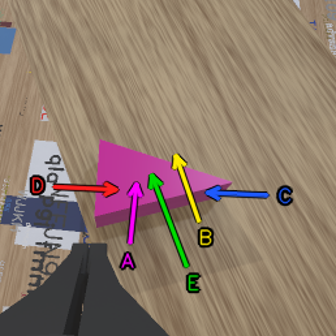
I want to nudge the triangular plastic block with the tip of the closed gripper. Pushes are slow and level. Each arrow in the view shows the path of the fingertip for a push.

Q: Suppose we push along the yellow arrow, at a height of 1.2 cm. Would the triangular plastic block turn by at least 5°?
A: Yes
